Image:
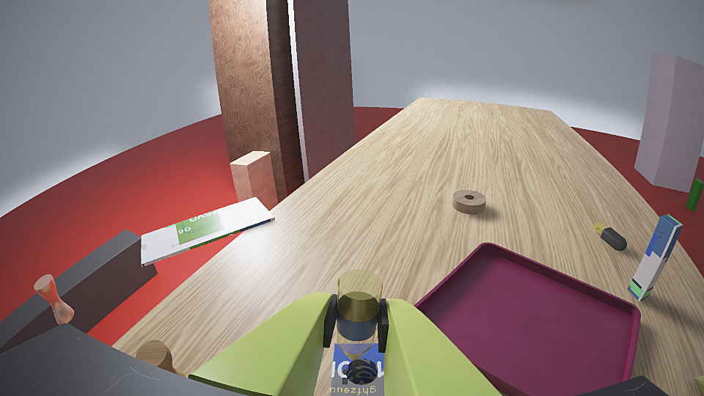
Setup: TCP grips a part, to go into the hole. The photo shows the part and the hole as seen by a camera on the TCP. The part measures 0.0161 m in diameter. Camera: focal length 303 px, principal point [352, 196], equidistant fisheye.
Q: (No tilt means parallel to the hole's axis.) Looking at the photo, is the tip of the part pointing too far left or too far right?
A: It's pointing too far left.

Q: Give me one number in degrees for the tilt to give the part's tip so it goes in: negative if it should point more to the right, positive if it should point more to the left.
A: -6°

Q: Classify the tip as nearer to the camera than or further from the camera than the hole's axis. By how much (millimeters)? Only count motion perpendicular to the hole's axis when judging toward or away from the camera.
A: nearer, 3.4 mm

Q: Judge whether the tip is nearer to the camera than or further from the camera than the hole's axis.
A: nearer

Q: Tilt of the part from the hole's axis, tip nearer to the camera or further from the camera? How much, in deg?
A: further, 1 deg
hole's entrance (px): [361, 371]
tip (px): [353, 356]
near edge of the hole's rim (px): [362, 384]
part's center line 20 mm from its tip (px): [355, 331]
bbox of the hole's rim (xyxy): [345, 358, 377, 384]
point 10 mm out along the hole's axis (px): [361, 361]
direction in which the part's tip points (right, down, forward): [-0.05, 0.89, 0.45]
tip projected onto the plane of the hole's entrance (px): [355, 377]
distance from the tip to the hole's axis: 4.9 mm
